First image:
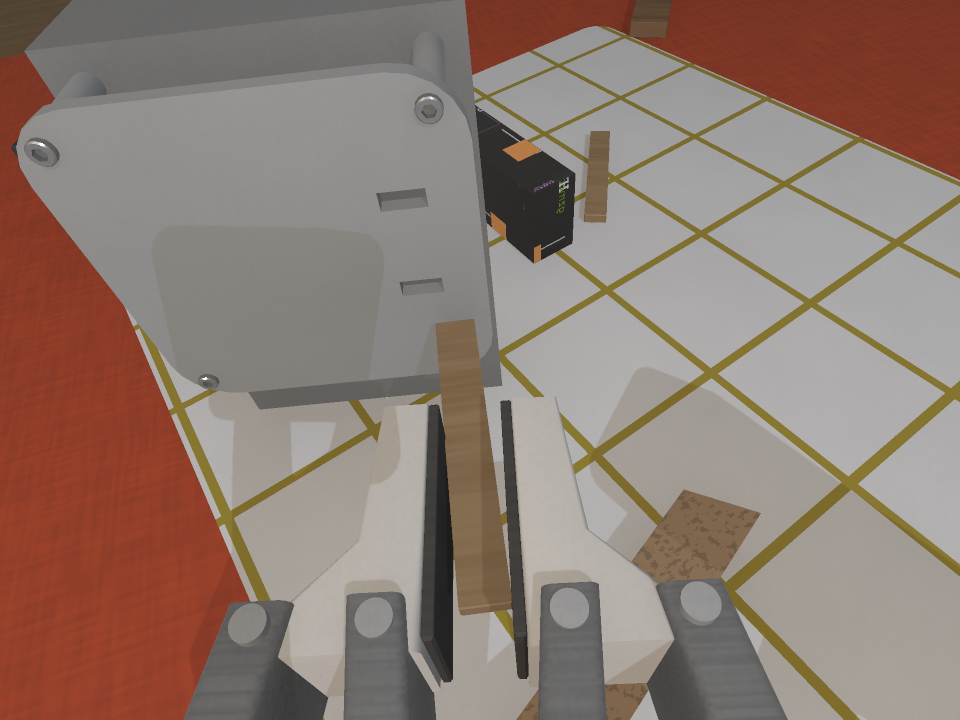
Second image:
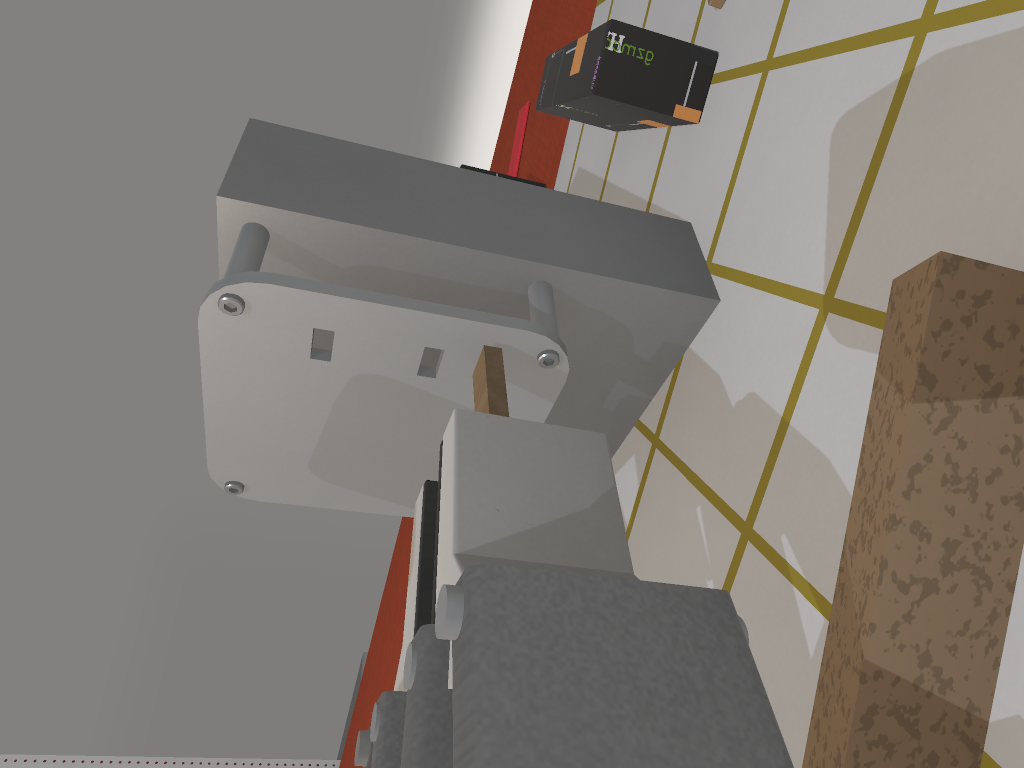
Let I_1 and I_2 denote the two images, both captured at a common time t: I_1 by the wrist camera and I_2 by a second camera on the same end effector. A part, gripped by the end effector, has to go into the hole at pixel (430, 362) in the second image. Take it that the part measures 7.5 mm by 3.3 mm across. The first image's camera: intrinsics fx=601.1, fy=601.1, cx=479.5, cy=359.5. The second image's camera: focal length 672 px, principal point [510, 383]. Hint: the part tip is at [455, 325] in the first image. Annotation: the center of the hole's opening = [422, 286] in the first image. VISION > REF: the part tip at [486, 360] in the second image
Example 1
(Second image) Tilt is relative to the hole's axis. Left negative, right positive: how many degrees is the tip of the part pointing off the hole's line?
-1.9°
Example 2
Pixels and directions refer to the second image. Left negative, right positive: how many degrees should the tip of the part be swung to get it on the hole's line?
1.9°
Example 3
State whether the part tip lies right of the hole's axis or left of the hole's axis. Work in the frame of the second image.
right
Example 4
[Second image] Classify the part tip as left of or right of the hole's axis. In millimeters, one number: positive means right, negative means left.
+10
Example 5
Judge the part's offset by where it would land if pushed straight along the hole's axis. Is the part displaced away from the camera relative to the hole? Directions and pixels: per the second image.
No
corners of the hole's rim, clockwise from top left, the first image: [399, 282], [441, 277], [444, 291], [402, 296]
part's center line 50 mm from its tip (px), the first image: [483, 586]
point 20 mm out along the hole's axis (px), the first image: [421, 371]
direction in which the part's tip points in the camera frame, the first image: [-0.11, -0.78, 0.62]
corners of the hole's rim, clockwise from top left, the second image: [424, 346], [444, 350], [435, 378], [416, 375]
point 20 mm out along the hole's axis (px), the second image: [426, 452]
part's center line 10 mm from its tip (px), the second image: [490, 402]
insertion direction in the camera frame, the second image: [-0.05, -0.75, 0.66]
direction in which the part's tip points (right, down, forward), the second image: [-0.08, -0.72, 0.69]
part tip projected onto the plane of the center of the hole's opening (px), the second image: [486, 352]
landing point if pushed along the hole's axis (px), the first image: [455, 318]
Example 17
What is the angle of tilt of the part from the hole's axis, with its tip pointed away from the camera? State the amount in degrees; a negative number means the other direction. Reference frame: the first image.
-0.9
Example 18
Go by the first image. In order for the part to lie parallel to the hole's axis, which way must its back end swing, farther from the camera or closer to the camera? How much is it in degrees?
closer, 0.9°
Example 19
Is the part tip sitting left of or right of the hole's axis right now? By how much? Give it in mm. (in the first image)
right, 6 mm
